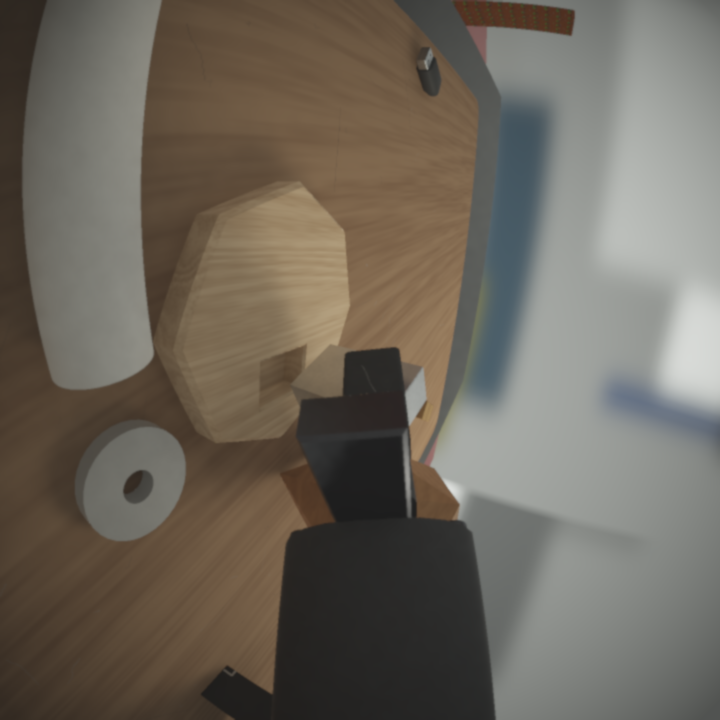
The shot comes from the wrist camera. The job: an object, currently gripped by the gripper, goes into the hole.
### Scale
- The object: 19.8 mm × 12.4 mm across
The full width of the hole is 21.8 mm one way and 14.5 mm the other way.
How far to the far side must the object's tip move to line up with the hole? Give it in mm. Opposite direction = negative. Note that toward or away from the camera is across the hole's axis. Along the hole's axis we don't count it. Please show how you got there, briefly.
Tip at [315, 378], hole at [284, 376]
Gap along the axis ≈ 8.5 mm
Pushed straight in, it lands at [293, 371]
Its miss has a component of 7.4 px to the far side
Scale that way ≈ 1.69 px/mm
Offset = 7.4 / 1.69 = 4.4 mm
Answer: -4.4
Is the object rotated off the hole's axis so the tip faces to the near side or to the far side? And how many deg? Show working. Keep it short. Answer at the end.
If it were straight, the object would be seen about 62° from end-on
It's seen about 52° from end-on
Its tail end leans 62 - 52 = 10° to the near side, so its tip points to the far side
Answer: Far side, 10°
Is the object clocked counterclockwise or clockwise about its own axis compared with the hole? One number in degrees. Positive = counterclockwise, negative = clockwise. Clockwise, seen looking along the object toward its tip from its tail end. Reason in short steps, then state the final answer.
Across its tip, its midline runs from [295, 399] to [334, 359]
Matched to the hole, that would run from [293, 386] to [335, 371]
So it's rolled about 26° counterclockwise
Answer: 26
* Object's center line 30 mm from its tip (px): [402, 405]
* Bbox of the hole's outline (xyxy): [260, 346, 305, 409]
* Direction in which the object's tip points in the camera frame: [-0.82, -0.21, 0.52]
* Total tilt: 10°
